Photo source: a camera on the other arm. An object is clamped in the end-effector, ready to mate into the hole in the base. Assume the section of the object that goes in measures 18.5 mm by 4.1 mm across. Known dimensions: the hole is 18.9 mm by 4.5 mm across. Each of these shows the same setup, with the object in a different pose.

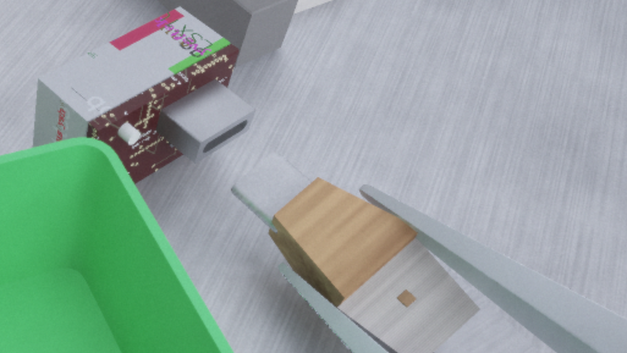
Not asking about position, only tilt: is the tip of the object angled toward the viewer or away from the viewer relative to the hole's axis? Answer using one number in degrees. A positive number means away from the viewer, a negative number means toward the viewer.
-4
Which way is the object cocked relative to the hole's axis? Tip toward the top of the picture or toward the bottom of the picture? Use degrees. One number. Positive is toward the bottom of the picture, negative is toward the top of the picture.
-3
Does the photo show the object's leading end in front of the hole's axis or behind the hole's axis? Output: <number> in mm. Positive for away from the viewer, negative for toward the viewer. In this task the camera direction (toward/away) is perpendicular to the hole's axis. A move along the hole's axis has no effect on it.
4.6
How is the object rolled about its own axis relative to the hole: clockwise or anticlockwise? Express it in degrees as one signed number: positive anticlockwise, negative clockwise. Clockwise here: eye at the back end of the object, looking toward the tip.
19
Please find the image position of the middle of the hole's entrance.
[225, 136]
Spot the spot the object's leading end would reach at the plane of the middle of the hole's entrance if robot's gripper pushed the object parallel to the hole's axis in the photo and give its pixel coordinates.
[223, 147]

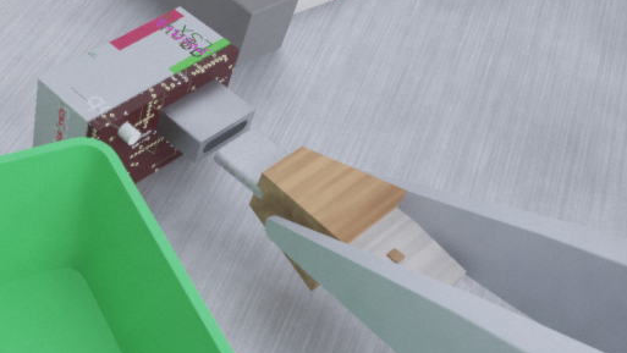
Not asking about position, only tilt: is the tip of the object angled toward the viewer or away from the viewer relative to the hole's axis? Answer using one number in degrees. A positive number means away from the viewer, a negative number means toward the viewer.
0
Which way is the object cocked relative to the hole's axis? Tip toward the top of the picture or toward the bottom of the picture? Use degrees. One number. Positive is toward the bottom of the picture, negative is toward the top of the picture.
0
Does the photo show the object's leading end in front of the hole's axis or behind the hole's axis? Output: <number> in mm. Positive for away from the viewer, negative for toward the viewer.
0.0
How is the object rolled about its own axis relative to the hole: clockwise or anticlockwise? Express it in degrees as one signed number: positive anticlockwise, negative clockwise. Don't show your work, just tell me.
0
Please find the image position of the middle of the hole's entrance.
[225, 136]
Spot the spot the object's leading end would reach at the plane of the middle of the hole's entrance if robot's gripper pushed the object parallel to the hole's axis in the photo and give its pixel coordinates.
[225, 136]

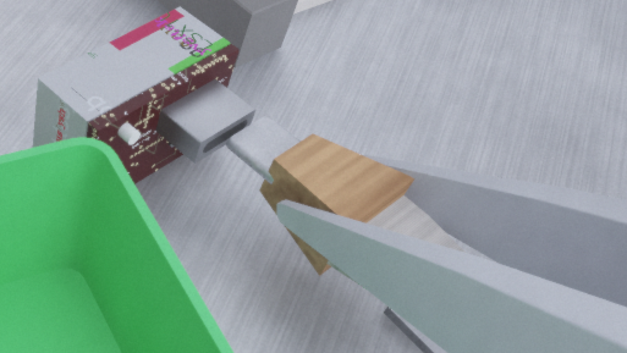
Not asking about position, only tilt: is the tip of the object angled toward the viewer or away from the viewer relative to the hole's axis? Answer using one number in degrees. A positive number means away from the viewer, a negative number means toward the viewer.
-1
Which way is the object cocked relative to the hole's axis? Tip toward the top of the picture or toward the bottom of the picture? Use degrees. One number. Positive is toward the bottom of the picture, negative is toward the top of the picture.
-1
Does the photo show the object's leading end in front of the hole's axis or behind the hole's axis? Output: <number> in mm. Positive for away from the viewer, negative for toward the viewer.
5.6
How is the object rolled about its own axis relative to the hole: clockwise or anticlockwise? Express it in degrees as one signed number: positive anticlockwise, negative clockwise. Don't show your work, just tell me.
0
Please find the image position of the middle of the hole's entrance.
[225, 136]
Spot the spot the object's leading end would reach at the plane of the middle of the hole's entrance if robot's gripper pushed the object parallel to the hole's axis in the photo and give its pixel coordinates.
[242, 127]

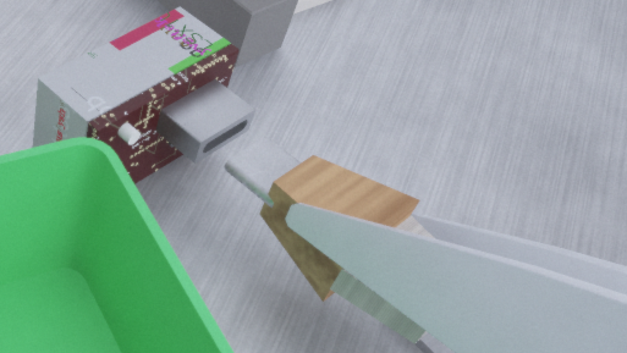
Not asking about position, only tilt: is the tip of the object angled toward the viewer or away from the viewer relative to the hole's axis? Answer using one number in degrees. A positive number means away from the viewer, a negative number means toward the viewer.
0
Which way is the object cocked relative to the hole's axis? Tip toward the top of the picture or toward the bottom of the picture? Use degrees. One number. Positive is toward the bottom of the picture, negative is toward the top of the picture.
0
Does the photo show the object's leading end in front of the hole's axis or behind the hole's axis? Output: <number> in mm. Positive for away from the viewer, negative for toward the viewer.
0.1
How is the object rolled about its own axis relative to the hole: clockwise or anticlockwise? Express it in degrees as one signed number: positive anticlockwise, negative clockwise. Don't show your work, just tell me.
0
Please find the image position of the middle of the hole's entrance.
[225, 136]
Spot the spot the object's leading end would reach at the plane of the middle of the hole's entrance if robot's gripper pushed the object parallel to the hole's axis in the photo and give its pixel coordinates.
[225, 136]

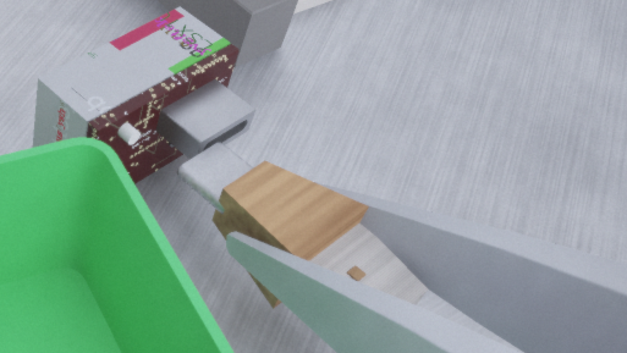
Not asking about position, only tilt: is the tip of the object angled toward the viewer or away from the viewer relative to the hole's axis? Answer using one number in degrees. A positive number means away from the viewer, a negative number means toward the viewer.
0
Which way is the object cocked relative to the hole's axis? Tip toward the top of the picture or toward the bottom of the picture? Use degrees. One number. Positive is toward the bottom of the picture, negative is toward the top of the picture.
0
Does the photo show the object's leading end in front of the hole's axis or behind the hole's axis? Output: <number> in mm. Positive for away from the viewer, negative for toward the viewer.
-7.5
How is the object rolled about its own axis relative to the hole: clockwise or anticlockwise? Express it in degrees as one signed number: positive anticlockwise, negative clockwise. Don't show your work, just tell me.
1
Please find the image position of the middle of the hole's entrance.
[225, 136]
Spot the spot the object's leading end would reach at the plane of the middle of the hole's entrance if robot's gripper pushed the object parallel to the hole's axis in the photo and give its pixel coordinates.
[196, 155]

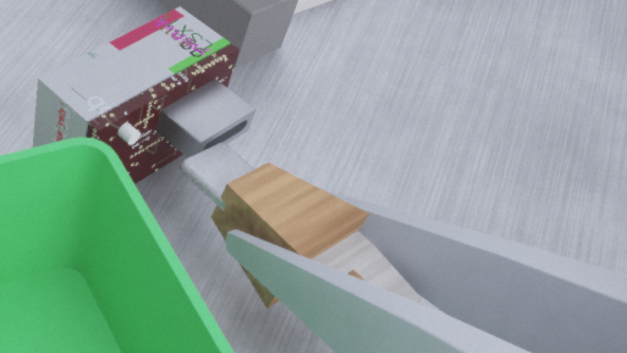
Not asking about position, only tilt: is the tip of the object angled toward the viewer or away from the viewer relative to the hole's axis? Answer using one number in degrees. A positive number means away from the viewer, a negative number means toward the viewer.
1
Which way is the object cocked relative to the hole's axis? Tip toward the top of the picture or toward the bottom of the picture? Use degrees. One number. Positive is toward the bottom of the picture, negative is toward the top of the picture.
-3
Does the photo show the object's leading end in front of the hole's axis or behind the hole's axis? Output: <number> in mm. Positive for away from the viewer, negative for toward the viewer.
-7.3
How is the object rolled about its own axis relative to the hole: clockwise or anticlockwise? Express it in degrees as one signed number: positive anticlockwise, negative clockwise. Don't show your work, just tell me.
-6
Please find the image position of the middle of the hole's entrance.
[225, 136]
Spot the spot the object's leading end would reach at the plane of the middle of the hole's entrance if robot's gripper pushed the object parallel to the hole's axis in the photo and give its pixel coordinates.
[198, 153]

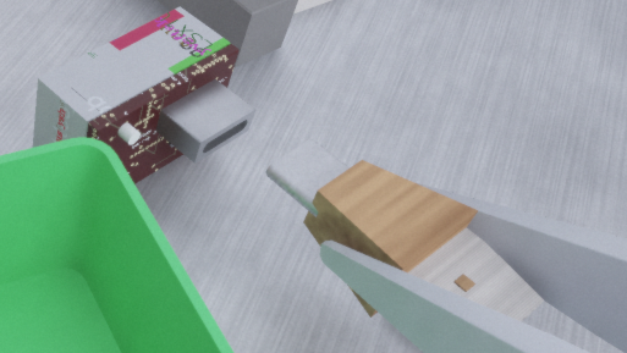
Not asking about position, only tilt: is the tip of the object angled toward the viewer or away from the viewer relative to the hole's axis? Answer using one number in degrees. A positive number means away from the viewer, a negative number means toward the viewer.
1
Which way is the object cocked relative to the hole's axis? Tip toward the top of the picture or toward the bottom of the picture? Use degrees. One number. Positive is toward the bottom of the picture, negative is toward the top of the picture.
-1
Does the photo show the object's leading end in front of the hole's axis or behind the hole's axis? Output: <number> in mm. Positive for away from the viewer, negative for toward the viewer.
-6.8
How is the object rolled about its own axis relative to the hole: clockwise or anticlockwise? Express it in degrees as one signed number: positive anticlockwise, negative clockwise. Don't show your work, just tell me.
4
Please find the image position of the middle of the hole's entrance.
[225, 136]
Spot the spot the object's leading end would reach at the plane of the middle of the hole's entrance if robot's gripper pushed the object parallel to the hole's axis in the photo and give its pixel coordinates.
[233, 113]

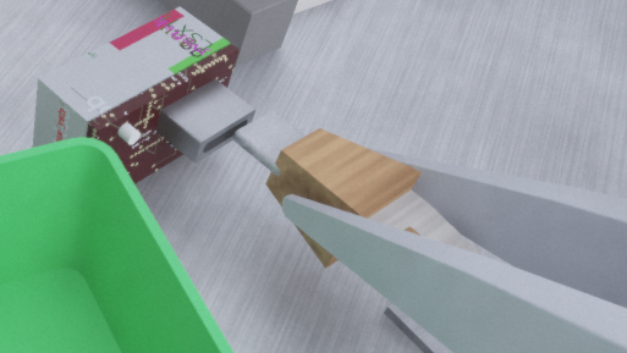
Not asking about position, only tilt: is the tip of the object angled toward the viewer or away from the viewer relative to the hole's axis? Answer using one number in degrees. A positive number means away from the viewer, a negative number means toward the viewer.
1
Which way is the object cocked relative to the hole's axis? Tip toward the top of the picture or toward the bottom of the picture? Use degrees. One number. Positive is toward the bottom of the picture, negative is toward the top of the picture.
-1
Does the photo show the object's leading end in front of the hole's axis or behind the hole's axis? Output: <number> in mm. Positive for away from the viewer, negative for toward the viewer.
6.5
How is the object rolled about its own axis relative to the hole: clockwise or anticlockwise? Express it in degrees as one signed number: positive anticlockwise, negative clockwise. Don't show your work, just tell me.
-3
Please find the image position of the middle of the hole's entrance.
[225, 136]
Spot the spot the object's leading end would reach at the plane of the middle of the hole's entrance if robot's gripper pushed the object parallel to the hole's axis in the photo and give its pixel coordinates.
[248, 121]
